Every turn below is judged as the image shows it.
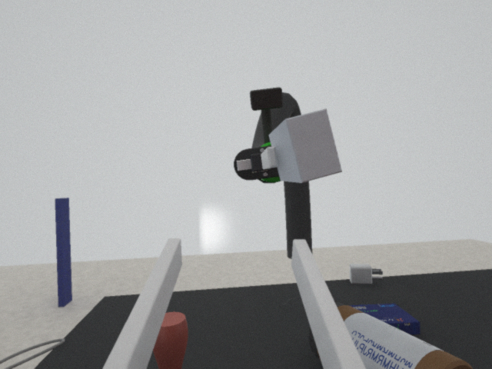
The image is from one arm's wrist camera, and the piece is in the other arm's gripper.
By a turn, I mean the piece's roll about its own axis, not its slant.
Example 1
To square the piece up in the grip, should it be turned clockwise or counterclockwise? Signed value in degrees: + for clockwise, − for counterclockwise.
7
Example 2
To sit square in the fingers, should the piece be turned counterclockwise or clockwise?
Clockwise
